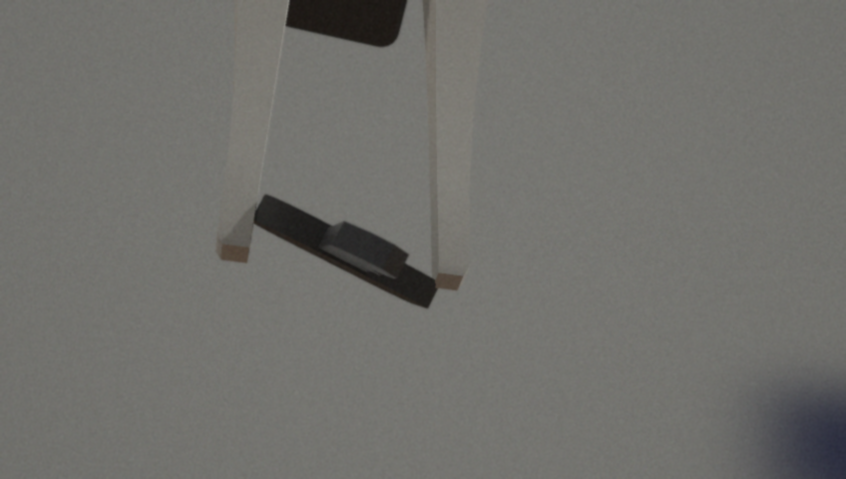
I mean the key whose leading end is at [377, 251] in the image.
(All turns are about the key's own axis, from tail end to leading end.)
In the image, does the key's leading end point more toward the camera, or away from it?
Toward
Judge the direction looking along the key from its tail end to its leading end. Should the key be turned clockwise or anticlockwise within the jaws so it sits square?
Clockwise
